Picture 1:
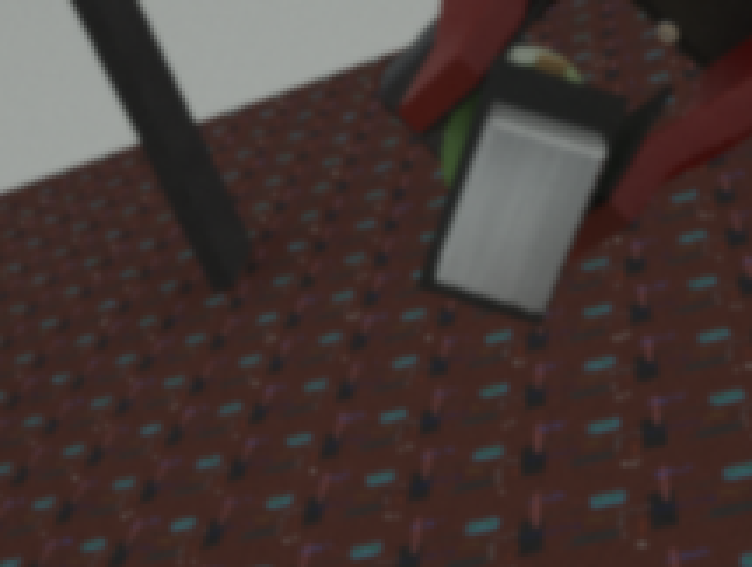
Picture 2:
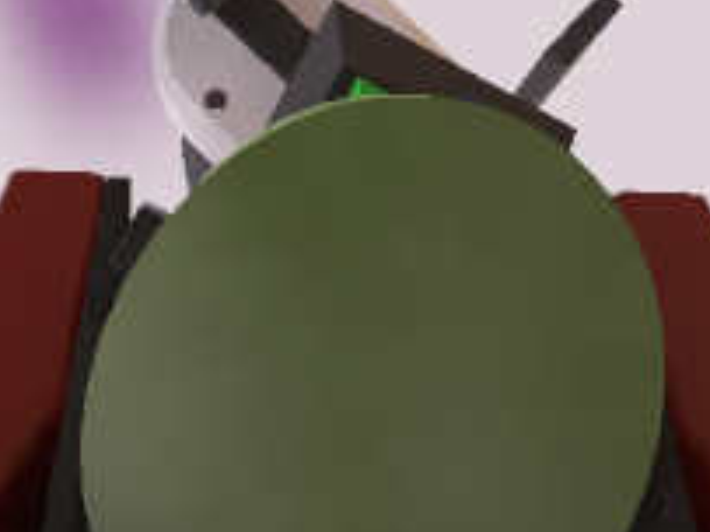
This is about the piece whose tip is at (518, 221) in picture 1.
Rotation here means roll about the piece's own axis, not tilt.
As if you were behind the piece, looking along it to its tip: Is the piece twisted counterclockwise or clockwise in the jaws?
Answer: Clockwise

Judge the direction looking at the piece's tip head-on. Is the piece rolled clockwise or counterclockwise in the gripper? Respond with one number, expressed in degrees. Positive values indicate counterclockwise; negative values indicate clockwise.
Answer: 26

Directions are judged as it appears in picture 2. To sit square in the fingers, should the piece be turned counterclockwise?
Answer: Yes
